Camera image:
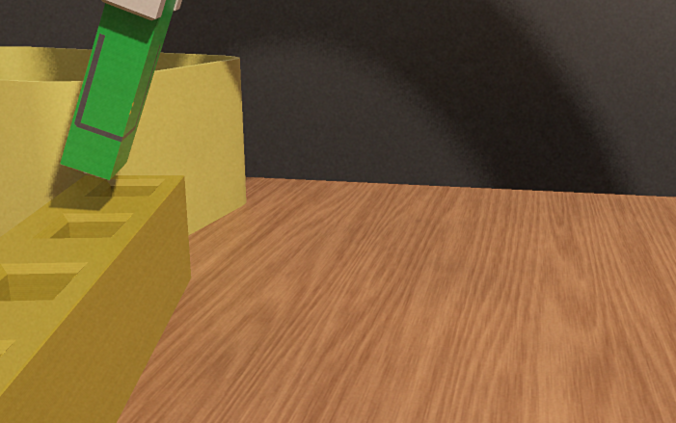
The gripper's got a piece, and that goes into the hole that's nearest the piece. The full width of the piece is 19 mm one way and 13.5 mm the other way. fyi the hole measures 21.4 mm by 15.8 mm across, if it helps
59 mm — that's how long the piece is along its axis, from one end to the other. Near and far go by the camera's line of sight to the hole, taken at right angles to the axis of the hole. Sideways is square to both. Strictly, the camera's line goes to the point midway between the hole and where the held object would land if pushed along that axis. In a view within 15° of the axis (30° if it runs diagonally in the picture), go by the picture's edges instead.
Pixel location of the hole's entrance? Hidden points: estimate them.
(85, 225)
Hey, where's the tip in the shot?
(94, 164)
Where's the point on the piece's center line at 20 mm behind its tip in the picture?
(113, 100)
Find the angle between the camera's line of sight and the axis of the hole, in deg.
75
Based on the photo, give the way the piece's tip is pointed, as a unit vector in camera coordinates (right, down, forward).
[-0.38, 0.89, 0.26]
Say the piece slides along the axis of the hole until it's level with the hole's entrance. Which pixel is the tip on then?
(99, 212)
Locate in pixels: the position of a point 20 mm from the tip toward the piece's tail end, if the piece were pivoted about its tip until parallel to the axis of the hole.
(87, 94)
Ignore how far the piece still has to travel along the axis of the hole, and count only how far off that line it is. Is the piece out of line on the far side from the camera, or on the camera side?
On the far side from the camera, 13 mm.
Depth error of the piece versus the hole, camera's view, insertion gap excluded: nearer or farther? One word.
farther
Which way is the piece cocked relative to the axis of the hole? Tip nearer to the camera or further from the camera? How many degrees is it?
10° further
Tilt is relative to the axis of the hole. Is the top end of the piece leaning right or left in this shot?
Right.
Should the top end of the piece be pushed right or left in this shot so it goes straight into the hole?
Left.
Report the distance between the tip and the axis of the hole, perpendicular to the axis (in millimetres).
13
